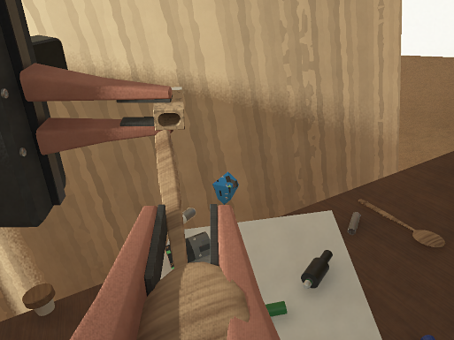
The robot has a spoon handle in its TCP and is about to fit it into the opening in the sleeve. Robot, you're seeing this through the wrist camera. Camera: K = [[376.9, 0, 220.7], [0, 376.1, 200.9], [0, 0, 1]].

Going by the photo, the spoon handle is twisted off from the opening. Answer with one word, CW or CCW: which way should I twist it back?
CW
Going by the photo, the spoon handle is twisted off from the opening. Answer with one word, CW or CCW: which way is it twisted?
CCW
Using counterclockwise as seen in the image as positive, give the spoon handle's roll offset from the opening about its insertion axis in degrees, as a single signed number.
22
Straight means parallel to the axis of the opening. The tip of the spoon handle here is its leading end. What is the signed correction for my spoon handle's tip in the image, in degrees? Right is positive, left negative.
3°
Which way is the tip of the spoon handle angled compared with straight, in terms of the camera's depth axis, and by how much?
Away from the camera, 5°
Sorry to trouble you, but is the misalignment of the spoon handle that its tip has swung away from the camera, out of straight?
Yes
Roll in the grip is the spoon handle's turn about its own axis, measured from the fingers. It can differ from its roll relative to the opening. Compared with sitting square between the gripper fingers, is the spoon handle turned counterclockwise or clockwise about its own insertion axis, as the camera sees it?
Counterclockwise
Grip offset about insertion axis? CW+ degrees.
-22°
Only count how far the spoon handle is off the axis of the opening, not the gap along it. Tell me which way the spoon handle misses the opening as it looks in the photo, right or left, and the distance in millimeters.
Left, 4 millimeters
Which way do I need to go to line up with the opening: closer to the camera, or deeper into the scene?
Deeper into the scene.
